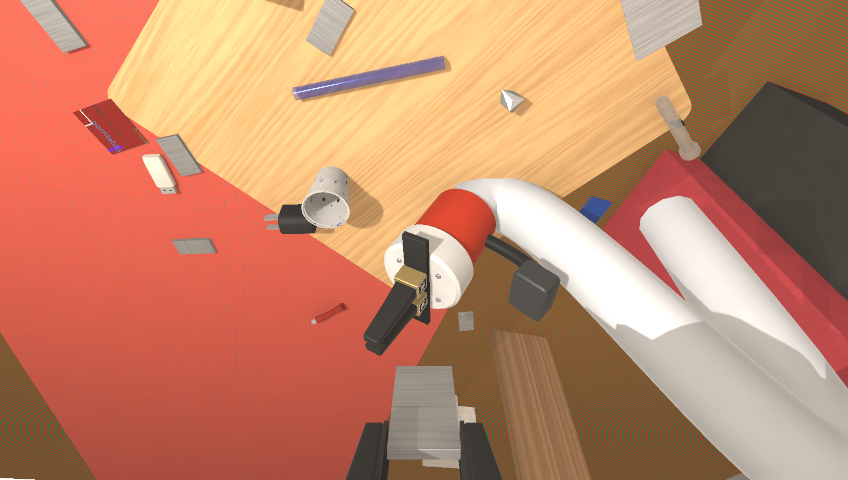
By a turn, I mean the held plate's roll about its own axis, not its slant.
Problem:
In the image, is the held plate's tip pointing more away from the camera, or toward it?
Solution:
away
